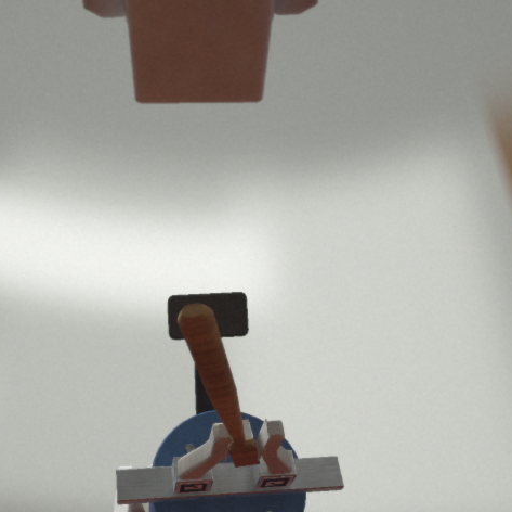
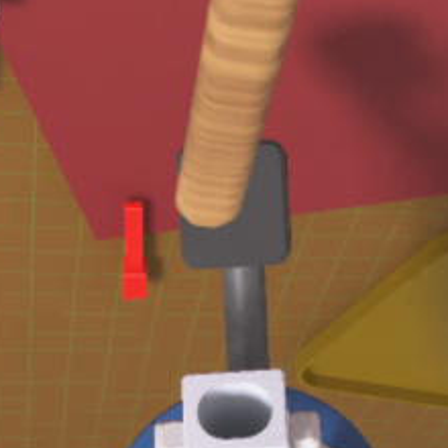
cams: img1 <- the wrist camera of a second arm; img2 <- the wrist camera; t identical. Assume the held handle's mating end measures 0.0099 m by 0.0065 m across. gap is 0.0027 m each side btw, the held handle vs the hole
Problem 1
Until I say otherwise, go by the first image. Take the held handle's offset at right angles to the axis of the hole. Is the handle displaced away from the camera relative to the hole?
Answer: No
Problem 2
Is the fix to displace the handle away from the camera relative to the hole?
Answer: Yes
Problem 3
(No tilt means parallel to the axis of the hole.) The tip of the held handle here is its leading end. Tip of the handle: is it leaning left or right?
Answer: Left.
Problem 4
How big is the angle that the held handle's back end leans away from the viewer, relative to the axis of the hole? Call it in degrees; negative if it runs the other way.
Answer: +1
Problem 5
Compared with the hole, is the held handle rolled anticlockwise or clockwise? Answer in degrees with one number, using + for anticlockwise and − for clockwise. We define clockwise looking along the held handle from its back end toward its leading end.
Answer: -6
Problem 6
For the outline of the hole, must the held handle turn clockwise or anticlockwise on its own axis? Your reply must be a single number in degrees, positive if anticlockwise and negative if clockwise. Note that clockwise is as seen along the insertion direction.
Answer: +6
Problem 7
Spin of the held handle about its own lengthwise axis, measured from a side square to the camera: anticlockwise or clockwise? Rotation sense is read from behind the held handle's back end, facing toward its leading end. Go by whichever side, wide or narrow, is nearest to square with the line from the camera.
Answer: anticlockwise
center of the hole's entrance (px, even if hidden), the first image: x=198, y=69
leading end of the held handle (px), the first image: x=193, y=310
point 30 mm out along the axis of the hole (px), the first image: x=197, y=189
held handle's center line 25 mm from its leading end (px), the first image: x=208, y=352
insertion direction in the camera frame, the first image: [-0.04, -0.51, -0.86]
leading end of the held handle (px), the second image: x=205, y=215
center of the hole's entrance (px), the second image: x=234, y=410
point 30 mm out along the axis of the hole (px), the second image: x=227, y=352
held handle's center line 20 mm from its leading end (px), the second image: x=221, y=144
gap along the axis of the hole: 70.5 mm
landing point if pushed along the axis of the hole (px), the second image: x=228, y=386
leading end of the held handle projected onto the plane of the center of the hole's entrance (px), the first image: x=192, y=90
